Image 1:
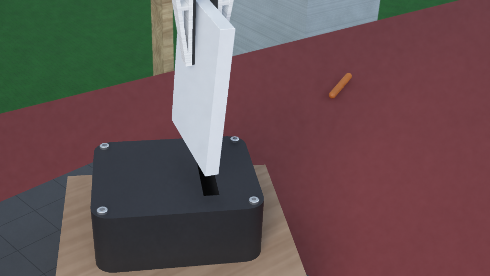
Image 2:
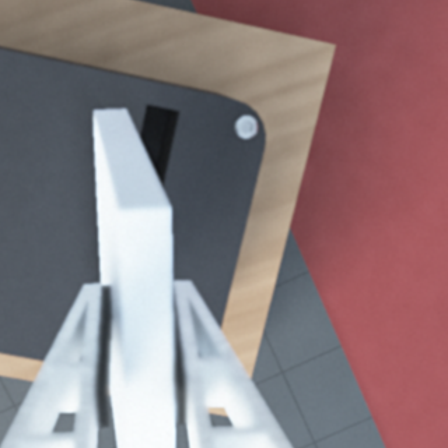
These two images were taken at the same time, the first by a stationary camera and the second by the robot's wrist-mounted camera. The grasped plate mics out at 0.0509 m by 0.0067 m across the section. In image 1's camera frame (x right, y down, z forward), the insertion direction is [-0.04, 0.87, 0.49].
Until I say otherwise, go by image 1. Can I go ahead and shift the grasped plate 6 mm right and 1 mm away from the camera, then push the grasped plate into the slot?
Not yet. Tilt the grasped plate's rear end 4° left and 4° away from the camera, pivoting on its leading end. Turn it 14° clockwise, as seen from its rear end. Then make that move, and slide it straight in.

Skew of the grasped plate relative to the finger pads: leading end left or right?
left
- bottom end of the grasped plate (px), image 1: (193, 145)
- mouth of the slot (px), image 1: (205, 167)
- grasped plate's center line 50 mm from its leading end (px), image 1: (201, 56)
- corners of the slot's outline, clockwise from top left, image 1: (192, 142), (206, 141), (219, 194), (203, 196)
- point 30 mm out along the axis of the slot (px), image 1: (205, 115)
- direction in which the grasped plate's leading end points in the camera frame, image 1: [-0.12, 0.83, 0.55]
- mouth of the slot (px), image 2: (139, 218)
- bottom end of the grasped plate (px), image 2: (114, 226)
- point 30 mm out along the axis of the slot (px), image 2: (146, 246)
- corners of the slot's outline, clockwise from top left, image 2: (146, 104), (179, 111), (132, 325), (101, 319)
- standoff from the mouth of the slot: 13 mm
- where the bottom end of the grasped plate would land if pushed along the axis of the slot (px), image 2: (113, 215)
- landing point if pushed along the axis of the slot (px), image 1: (193, 168)
